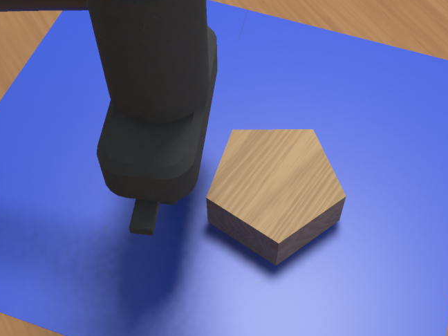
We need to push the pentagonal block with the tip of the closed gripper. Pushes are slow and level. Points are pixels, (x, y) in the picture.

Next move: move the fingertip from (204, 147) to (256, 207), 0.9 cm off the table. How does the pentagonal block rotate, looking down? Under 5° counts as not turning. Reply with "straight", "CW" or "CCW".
CCW
